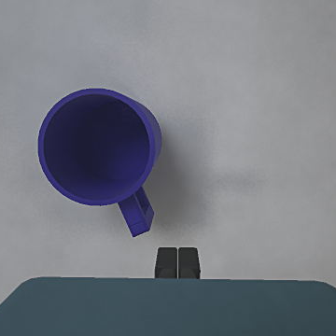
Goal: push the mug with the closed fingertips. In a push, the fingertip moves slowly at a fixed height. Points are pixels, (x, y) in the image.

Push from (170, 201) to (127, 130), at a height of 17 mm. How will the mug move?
It slides, and turns counterclockwise by about 20° (seen from above).

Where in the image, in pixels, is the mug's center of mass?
(114, 150)

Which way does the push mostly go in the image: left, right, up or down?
up
